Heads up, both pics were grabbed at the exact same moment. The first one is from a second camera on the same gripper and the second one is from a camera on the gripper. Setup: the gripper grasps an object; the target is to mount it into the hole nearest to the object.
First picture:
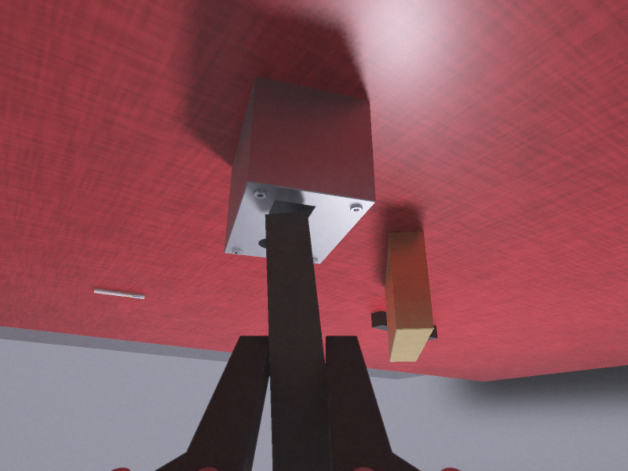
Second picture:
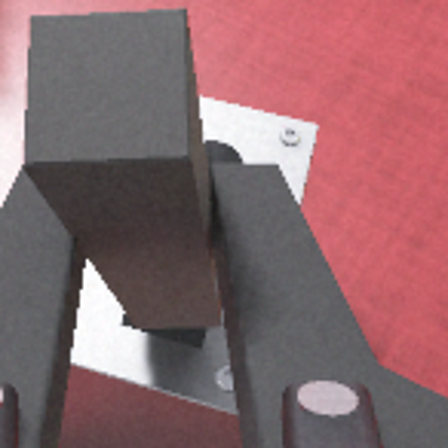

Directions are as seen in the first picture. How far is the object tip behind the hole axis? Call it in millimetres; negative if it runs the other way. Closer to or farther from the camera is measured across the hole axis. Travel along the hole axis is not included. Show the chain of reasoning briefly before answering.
The first picture: leading end at [287, 226], hole at [290, 212]
The second picture: leading end at [178, 284], hole at [172, 298]
Let g be the gap along the axis, d the offset away from the first picture's camera, and s the offset to the right in the first picture
s ≈ -1.0 mm
In the first picture it looks 5.3 mm out along the axis: 0.89 g + 0.46 d = 5.3
In the second picture it looks 2.6 mm out along the axis: 0.44 g + 0.9 d + 0.01 s = 2.6
Solving: g = 6.0 mm, d = 0.0 mm
Answer: 0.0
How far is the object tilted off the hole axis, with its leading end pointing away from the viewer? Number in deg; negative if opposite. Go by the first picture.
17
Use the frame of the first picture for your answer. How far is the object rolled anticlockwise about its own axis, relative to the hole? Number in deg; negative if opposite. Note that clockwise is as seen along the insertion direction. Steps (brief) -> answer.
Across its leading end, its midline runs from [267, 228] to [307, 224]
Matched to the hole, that would run from [267, 223] to [307, 228]
So it's rolled about 17° anticlockwise
Answer: 17
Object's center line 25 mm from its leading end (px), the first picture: [291, 280]
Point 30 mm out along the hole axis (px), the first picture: [288, 287]
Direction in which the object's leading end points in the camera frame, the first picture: [-0.09, -0.75, 0.66]
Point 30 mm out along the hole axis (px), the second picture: [175, 215]
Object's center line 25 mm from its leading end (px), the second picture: [167, 255]
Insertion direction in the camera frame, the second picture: [0.00, 0.70, 0.72]
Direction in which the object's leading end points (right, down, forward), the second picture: [0.09, 0.46, 0.88]
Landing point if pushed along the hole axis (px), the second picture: [177, 299]
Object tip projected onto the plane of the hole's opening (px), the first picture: [287, 212]
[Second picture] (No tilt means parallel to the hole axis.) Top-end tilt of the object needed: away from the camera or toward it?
The top end needs tilting 17° away from the camera.
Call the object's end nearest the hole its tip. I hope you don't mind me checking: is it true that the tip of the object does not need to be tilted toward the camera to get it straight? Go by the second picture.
No
